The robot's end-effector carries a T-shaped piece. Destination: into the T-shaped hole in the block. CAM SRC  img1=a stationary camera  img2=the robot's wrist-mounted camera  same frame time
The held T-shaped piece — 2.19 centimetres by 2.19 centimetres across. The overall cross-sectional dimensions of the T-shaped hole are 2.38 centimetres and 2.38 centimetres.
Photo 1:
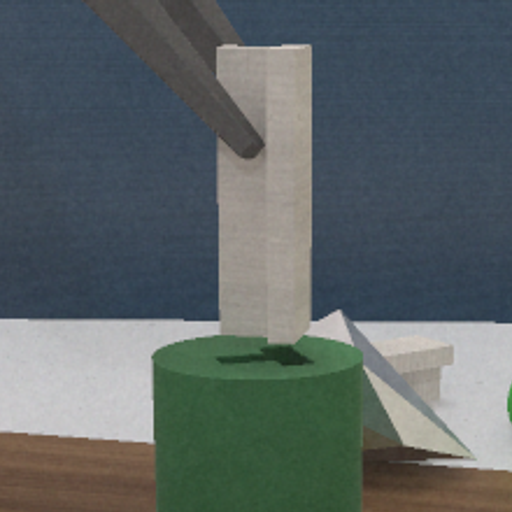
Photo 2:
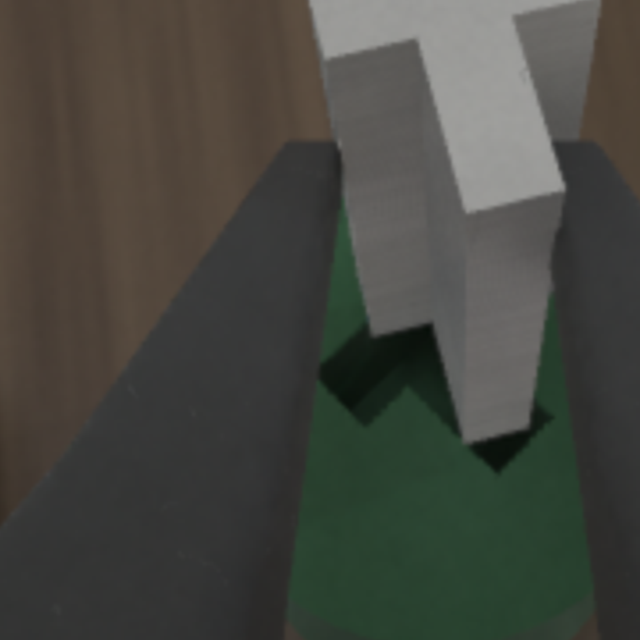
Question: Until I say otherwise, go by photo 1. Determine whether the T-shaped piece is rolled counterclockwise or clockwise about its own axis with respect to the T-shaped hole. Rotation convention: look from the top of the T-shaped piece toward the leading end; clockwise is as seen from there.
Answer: Clockwise

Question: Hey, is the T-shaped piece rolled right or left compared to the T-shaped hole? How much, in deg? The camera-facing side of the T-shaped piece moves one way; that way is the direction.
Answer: Left, 30 deg

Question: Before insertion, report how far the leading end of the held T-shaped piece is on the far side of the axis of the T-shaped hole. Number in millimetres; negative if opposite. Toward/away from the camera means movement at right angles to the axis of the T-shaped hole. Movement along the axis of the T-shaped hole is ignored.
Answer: -3

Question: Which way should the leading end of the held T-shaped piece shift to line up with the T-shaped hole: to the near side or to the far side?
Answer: Far side

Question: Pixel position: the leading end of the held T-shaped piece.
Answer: (262,334)

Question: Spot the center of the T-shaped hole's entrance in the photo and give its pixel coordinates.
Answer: (260,357)

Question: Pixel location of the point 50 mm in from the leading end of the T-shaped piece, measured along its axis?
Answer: (262,143)

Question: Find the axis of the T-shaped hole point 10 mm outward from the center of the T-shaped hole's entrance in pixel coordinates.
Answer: (260,320)

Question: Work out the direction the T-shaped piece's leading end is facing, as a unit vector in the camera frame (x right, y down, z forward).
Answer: [0.00, 0.95, 0.32]

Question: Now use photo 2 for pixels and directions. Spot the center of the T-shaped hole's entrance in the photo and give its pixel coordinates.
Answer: (453,374)

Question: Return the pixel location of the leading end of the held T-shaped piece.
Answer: (471,343)

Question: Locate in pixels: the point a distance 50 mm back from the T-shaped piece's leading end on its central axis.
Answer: (474,186)

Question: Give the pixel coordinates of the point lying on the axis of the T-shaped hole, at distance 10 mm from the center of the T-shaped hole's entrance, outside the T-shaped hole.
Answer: (453,351)

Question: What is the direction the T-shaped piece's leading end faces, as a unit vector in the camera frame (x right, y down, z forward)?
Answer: [0.01, 0.45, 0.89]

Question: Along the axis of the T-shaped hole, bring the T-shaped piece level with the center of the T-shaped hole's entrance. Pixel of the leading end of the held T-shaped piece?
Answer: (470,360)

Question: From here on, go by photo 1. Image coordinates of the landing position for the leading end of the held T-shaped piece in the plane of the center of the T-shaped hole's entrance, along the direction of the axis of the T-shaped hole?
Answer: (262,359)
